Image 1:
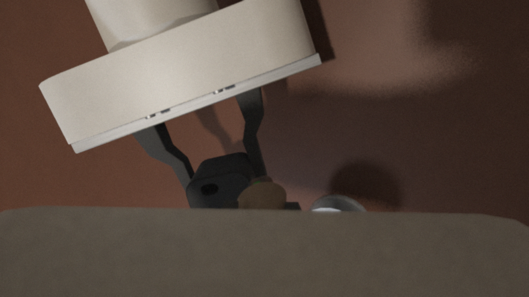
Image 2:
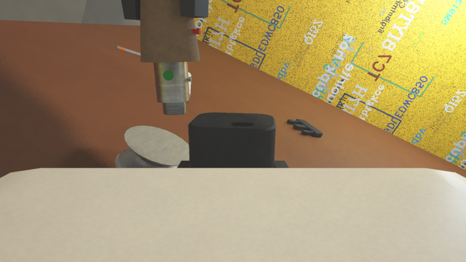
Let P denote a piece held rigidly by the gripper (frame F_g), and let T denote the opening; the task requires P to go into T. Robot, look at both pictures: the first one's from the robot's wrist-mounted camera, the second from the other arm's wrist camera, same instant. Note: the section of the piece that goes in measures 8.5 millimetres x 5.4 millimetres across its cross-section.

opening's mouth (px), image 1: [209, 189]
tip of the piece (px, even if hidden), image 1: [262, 183]
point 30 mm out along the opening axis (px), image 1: [196, 220]
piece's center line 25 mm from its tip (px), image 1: [261, 206]
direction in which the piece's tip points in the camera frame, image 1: [0.00, -0.25, 0.97]
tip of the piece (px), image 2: [174, 113]
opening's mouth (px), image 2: [242, 124]
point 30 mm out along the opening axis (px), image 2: [243, 37]
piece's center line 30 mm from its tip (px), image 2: [168, 28]
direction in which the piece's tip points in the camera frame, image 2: [0.02, 0.95, 0.30]
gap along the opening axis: 3 mm
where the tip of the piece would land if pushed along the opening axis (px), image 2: [175, 121]
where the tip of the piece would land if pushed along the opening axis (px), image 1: [262, 181]
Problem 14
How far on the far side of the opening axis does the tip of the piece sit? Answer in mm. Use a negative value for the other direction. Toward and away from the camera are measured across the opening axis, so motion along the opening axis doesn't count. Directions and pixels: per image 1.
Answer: -10
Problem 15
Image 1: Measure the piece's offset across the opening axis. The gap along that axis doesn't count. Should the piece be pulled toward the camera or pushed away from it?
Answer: pushed
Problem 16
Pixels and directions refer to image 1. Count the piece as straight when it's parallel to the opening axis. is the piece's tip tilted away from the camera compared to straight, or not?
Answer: yes
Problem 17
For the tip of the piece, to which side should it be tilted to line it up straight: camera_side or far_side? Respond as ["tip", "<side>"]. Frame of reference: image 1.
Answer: ["tip", "camera_side"]
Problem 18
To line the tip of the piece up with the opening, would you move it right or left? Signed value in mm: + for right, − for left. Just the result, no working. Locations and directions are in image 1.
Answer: -23
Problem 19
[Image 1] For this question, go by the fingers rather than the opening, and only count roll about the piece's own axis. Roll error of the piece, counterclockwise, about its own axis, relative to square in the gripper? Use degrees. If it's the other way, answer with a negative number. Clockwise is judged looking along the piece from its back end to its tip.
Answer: 21
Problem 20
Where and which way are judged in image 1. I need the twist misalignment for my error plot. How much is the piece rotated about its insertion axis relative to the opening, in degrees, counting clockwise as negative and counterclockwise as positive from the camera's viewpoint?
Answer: 7°
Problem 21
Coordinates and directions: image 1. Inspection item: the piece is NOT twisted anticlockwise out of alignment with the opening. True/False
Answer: False
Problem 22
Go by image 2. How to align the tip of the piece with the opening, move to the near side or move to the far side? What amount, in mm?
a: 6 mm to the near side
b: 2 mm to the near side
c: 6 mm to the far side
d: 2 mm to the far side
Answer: a
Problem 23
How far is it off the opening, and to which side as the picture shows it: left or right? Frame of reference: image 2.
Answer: 25 mm to the left
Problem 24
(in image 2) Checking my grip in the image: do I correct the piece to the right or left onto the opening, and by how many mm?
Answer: Right, 25 mm
